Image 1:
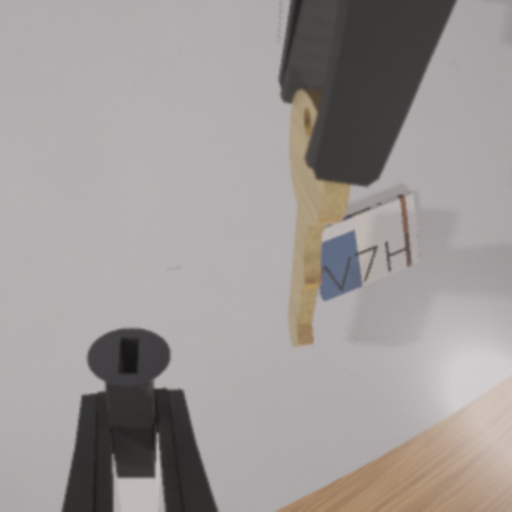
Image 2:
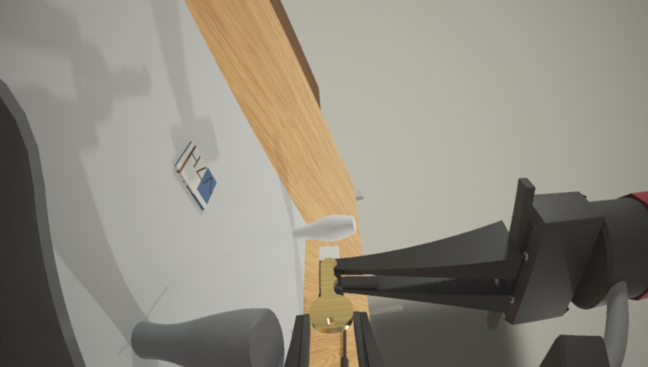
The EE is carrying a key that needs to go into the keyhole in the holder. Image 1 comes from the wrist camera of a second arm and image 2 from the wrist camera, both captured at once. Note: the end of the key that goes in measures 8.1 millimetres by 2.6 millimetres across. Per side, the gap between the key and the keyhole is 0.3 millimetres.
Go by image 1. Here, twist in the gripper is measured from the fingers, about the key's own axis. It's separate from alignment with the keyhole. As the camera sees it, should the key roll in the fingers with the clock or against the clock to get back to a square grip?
with the clock

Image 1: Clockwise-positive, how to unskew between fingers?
+5°

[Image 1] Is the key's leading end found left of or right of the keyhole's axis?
Right

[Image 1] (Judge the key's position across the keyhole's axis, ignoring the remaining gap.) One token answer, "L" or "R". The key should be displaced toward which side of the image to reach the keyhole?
L

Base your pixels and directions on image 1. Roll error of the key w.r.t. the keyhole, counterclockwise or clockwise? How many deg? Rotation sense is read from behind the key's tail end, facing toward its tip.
Counterclockwise, 5 deg

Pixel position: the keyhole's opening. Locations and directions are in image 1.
(128, 355)

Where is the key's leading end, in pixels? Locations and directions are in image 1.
(299, 342)

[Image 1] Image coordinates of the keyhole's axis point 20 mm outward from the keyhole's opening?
(120, 260)

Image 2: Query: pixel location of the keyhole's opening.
(331, 295)

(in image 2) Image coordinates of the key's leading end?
(328, 259)

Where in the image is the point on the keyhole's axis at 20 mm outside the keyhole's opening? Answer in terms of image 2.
(332, 323)

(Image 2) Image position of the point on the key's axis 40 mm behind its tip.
(331, 322)

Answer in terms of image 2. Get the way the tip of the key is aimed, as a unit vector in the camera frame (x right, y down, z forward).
[-0.02, -0.45, 0.89]

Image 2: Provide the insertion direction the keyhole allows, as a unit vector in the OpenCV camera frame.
[-0.02, -0.45, 0.89]

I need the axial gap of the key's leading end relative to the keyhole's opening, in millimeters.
1.5 mm

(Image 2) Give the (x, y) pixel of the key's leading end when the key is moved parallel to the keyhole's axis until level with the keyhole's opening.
(328, 257)

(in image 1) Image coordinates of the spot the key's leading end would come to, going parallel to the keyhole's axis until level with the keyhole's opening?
(298, 348)
